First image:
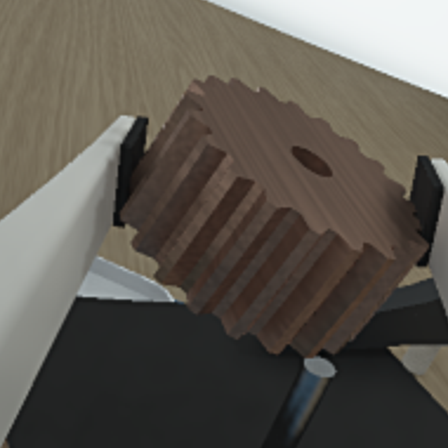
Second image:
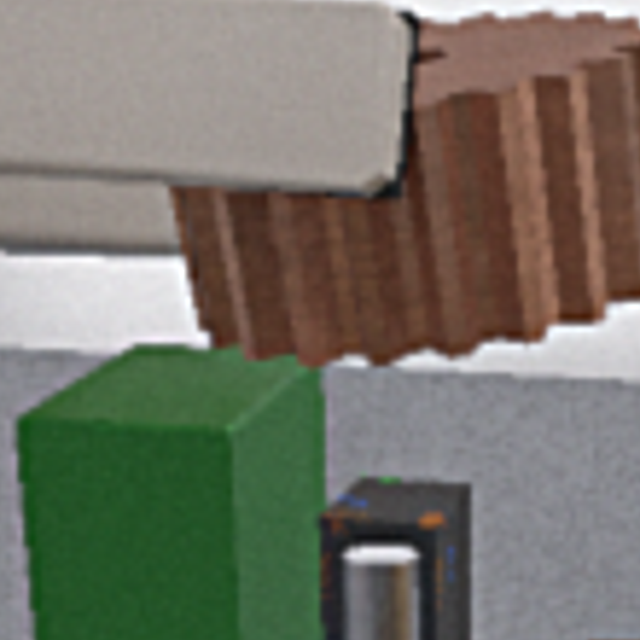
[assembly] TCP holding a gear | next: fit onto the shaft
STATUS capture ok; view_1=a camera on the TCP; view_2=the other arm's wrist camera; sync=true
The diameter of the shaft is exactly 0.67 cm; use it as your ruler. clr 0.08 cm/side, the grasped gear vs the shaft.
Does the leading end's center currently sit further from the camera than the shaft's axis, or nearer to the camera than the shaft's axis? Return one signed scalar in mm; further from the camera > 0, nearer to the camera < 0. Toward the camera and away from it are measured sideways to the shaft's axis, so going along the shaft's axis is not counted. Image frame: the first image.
-10.4
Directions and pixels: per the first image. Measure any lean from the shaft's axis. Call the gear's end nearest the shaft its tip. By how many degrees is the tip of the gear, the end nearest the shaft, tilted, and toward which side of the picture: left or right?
13° to the left
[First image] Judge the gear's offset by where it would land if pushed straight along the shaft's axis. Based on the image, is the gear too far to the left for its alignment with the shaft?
Yes
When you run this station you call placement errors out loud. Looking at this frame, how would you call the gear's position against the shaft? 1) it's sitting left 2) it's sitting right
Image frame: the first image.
1
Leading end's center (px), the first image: (242, 256)
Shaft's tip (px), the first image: (319, 366)
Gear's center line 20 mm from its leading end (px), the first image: (303, 173)
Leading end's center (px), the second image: (436, 288)
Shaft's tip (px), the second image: (381, 554)
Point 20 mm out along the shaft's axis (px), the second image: (377, 338)
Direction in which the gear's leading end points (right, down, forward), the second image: [0.12, 0.88, 0.46]
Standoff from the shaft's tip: 22.3 mm
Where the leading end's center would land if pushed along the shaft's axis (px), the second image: (438, 504)
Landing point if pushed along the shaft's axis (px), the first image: (203, 349)
